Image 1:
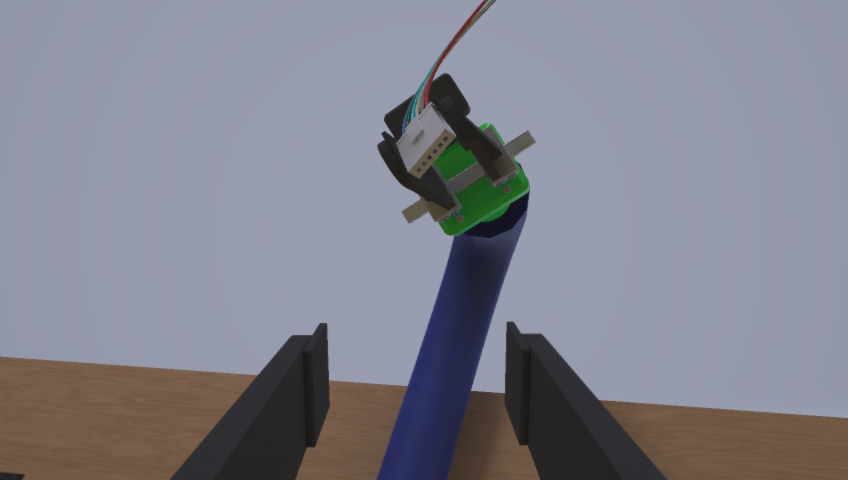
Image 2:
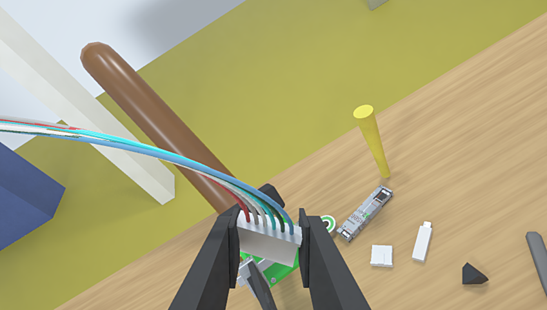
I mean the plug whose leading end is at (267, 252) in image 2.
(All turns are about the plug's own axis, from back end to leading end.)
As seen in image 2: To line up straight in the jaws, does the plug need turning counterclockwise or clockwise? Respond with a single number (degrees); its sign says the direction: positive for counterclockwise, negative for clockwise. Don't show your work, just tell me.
16.9
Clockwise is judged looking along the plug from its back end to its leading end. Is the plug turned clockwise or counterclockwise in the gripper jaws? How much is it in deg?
Clockwise, 16.9°
